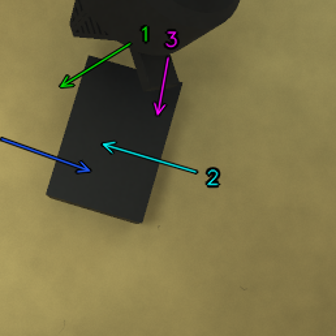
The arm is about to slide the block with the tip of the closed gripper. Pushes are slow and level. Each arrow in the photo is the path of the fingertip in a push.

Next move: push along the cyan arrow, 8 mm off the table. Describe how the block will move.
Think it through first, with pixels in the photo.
The push goes from (196, 171) to (103, 144).
In the photo, it goes mostly left.
The center of mass is at (113, 143).
The push's line passes through the center of mass.
Pushing left, through the center of mass, slides it with almost no turn.
Answer: It slides along with almost no turn.
